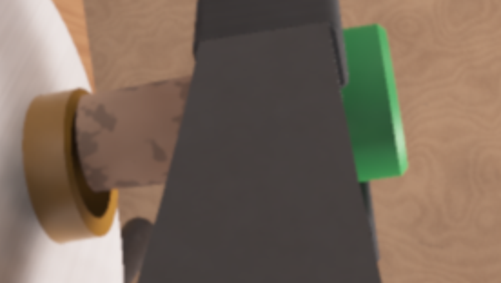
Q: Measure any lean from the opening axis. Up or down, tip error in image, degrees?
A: Up 2°

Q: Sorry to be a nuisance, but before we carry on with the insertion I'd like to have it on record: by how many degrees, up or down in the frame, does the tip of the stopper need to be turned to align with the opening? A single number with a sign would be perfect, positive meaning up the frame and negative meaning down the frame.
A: -2°

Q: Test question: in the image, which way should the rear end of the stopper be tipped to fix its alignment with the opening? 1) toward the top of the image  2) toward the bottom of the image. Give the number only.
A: 1

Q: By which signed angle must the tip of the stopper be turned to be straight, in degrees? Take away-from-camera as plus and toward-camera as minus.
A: +4°

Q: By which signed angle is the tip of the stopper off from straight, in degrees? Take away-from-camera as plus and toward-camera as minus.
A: -4°

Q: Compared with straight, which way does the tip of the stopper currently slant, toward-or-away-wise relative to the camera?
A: Toward the camera

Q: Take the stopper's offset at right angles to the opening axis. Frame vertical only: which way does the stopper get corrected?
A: Toward the bottom

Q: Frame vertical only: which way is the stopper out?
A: Toward the top
